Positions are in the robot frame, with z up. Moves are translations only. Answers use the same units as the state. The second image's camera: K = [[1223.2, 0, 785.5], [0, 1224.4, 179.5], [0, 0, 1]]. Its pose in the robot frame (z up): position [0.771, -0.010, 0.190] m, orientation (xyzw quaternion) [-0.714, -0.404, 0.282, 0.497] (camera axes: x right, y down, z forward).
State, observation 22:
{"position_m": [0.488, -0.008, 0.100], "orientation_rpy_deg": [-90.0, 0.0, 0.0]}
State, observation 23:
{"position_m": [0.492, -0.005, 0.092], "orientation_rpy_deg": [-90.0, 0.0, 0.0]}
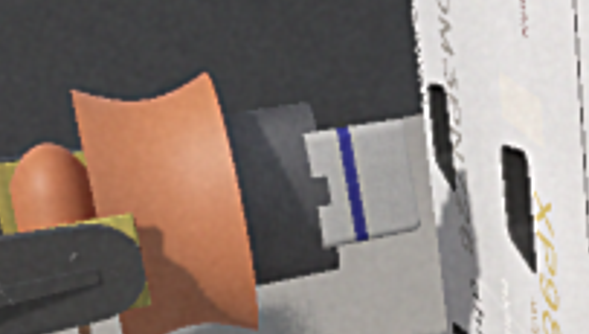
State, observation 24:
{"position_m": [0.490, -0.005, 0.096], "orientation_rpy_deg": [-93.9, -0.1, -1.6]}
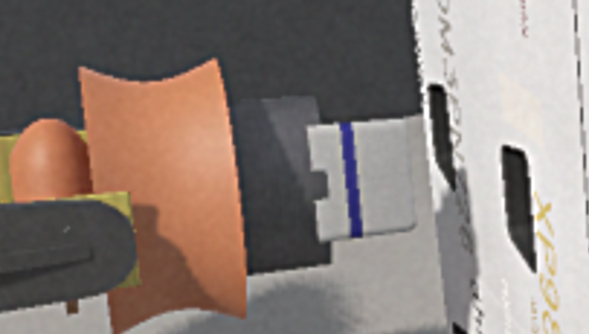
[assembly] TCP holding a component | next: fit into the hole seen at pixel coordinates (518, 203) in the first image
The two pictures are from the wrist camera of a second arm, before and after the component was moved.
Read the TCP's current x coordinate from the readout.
0.490
